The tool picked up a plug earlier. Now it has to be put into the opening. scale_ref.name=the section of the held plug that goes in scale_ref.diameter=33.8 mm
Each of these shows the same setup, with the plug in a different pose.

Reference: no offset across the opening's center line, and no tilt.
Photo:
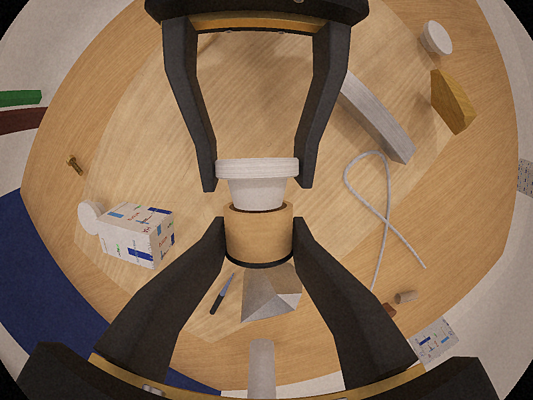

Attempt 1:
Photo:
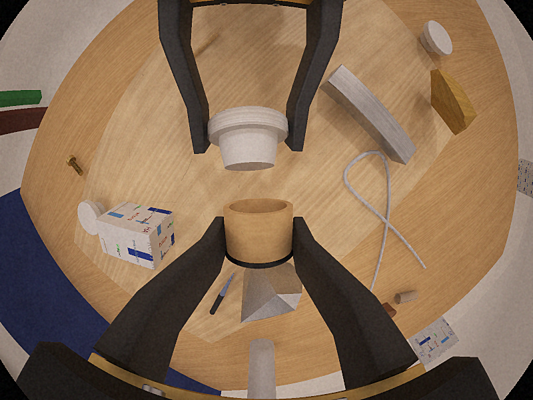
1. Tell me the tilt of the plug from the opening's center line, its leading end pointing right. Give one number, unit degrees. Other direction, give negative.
+1
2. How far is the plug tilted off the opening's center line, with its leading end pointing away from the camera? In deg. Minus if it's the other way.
-12
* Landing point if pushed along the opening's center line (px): [250, 205]
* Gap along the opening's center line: 22.5 mm

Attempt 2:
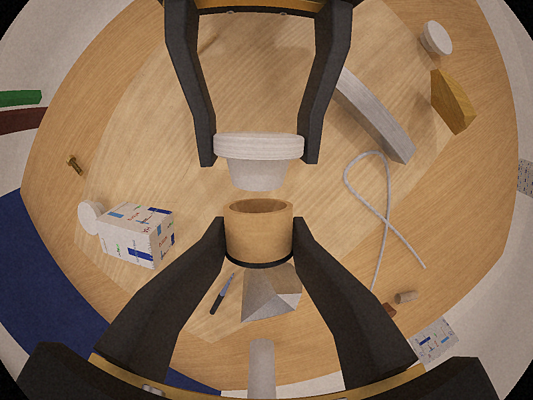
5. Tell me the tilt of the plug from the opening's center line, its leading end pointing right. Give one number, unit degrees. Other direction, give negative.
-3
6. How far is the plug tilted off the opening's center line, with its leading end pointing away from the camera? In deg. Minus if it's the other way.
+12
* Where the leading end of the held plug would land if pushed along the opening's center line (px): [258, 206]
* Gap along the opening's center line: 14.0 mm

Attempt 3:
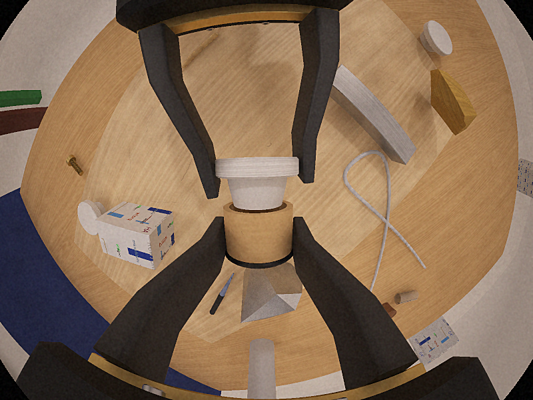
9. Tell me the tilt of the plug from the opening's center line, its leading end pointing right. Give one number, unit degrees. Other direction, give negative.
0
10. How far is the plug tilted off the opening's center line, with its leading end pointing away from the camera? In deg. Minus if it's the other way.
0
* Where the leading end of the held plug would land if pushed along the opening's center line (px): [257, 205]
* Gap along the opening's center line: 0.9 mm

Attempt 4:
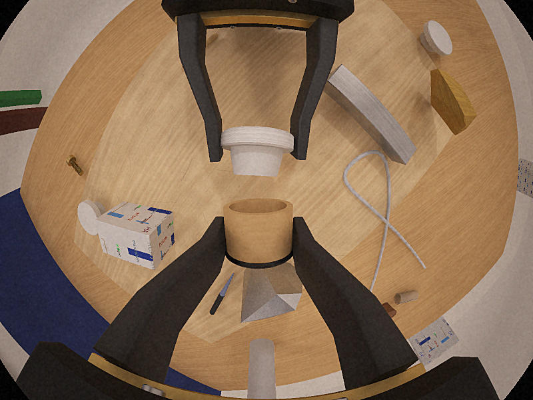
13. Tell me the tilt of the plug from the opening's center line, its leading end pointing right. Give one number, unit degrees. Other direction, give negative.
-5
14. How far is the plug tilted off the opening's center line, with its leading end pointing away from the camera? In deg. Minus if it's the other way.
-4
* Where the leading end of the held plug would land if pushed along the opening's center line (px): [256, 200]
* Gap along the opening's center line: 16.4 mm

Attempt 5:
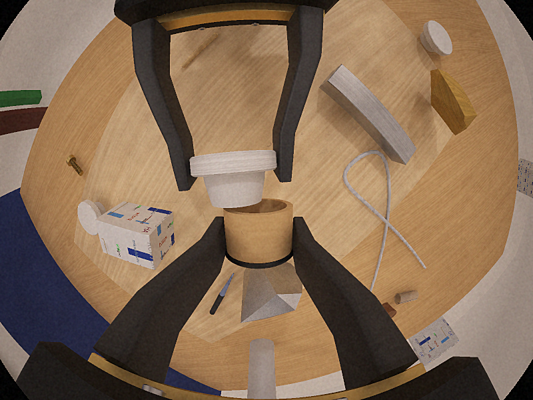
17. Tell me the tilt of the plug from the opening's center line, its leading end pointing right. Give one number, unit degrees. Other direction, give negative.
+2
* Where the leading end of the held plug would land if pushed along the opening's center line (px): [236, 207]
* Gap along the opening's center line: 3.5 mm

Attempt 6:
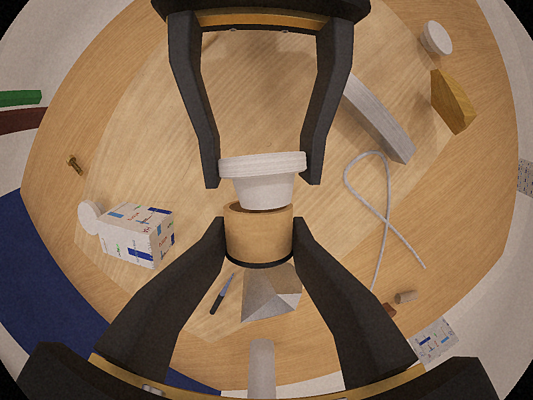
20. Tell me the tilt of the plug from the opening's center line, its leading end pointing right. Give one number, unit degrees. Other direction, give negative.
+4
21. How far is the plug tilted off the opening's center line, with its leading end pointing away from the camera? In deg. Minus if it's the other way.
0
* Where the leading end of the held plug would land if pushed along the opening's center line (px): [266, 207]
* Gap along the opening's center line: 2.5 mm

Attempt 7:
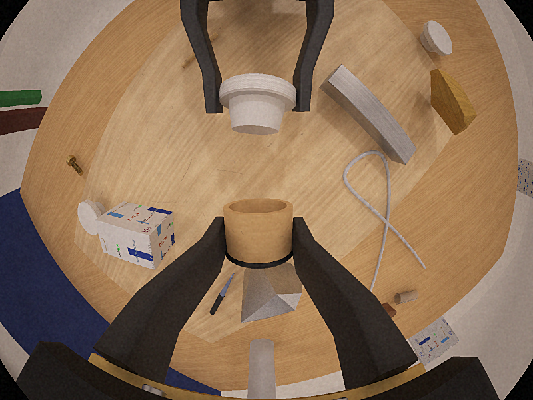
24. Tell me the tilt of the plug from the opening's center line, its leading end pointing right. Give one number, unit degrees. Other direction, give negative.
-5
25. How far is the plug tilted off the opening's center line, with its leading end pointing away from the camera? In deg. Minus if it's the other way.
-2
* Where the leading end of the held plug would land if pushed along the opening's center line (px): [256, 202]
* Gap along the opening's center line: 44.4 mm
